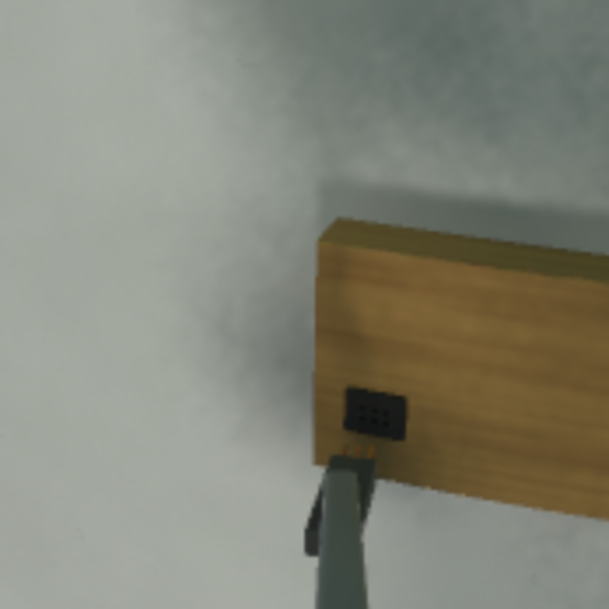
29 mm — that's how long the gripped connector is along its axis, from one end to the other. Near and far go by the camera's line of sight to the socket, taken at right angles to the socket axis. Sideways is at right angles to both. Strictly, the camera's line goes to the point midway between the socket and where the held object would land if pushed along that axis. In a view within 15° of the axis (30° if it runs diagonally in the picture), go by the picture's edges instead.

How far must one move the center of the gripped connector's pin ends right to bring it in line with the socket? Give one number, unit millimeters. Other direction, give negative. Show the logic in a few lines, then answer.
Tip at (359, 452), socket at (374, 416)
Gap along the axis ≈ 13.4 mm
Pushed straight in, it lands at (379, 416)
Its miss has a component of 4.6 px right
Scale that way ≈ 4.84 px/mm
Offset = 4.6 / 4.84 = 1.0 mm
Answer: -1.0

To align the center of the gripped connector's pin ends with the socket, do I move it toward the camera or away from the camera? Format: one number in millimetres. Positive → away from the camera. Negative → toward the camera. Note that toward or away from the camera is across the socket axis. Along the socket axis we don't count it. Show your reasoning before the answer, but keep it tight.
Tip at (359, 452), socket at (374, 416)
Gap along the axis ≈ 13.4 mm
Pushed straight in, it lands at (379, 416)
Its miss has a component of 1.8 px toward the camera
Scale that way ≈ 3.9 px/mm
Offset = 1.8 / 3.9 = 0.5 mm
Answer: +0.5
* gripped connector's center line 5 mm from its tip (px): (354, 466)
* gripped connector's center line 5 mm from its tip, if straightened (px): (351, 466)
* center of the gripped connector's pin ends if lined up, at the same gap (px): (353, 451)
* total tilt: 8°
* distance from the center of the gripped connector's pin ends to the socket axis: 1.0 mm
